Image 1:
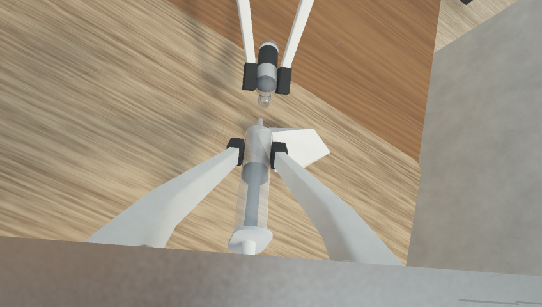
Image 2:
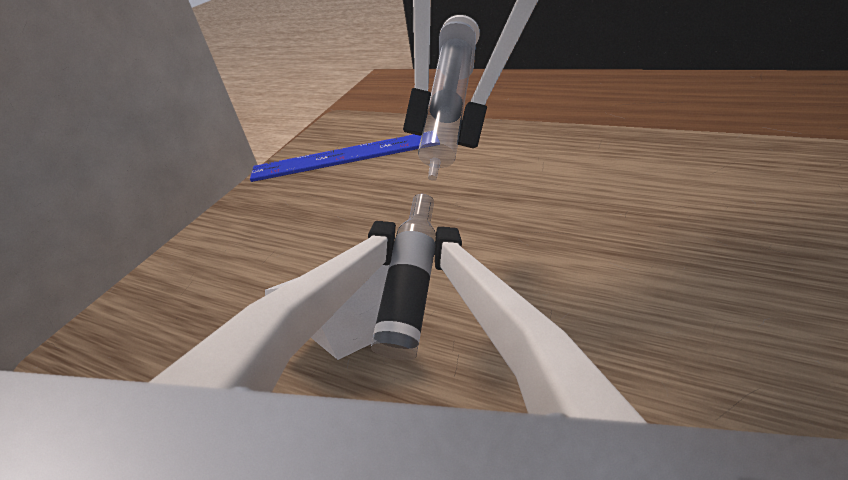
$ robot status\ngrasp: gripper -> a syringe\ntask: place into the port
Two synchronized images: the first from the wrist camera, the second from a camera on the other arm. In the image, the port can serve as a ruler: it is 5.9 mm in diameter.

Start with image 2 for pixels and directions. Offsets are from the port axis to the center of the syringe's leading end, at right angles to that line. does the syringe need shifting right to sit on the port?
no
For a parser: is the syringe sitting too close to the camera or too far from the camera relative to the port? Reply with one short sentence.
It is too far from the camera.
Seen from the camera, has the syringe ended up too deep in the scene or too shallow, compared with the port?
Too deep
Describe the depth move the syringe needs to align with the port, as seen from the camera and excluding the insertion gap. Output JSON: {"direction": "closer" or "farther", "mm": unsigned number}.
{"direction": "closer", "mm": 1}
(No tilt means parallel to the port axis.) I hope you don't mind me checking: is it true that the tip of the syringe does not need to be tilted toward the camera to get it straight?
No
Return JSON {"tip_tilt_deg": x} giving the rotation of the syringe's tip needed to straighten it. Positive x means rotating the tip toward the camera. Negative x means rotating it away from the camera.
{"tip_tilt_deg": 2}
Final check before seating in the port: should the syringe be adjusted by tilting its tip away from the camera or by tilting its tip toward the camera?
It should be adjusted by tilting its tip 2° toward the camera.
